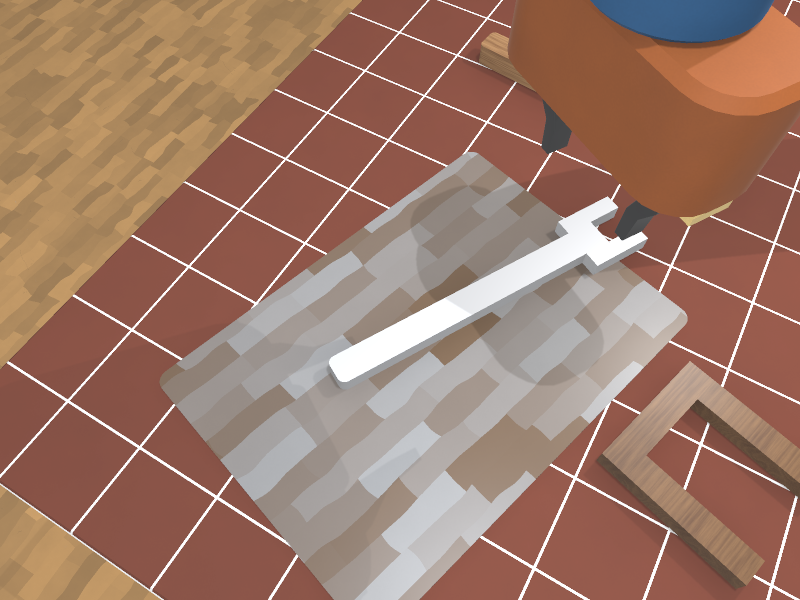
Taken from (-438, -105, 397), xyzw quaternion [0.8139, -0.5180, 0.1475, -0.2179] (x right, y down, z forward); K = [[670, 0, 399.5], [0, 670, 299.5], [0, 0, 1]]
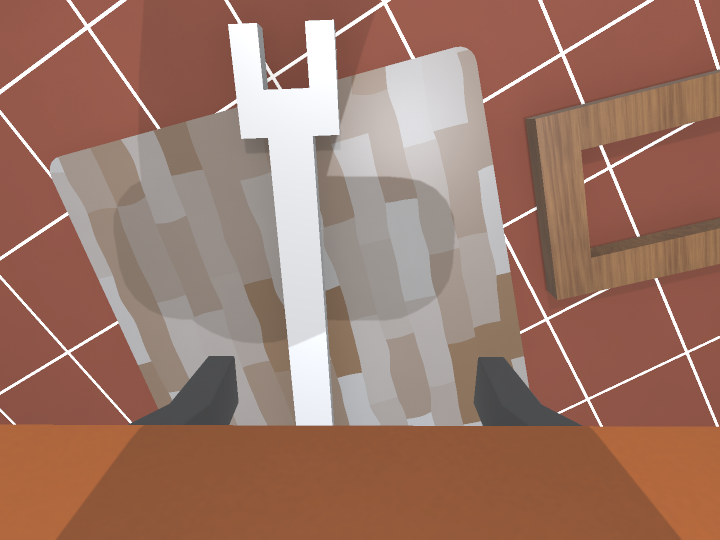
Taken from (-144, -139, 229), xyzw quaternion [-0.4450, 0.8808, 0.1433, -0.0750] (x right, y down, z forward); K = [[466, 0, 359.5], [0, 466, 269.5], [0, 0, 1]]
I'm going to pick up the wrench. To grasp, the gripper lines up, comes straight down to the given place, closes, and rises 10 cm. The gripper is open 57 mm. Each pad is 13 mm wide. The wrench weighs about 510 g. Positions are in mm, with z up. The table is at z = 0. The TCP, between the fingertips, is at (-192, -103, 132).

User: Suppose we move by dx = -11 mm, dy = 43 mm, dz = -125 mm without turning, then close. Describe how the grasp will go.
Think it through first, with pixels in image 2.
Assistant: Open fingertips: (248, 307) and (358, 307)
Their height above the table: 7 mm
Way in: clear.
The fingers overlap it by 5 mm from their tips.
Width at the pads: 20 mm
Once gripped, the pads press on it head-on.
Weight: about 510 g
Center of mass: (302, 266), 22 mm horizontally from the middle of where it's gripped
The pads can hold that.
Answer: It's held firmly, and lifts cleanly.
